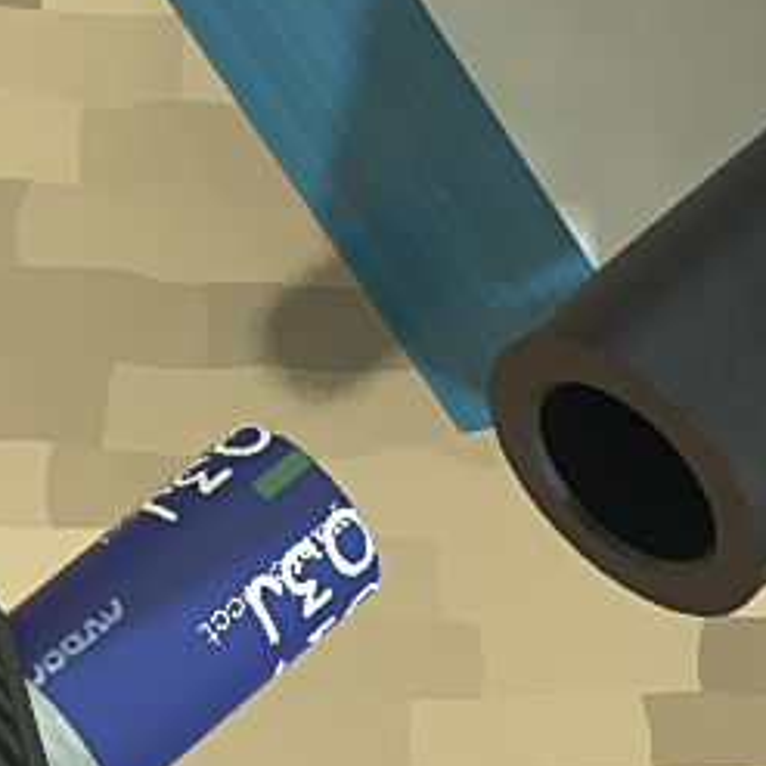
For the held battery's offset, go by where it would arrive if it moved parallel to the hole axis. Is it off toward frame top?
Yes
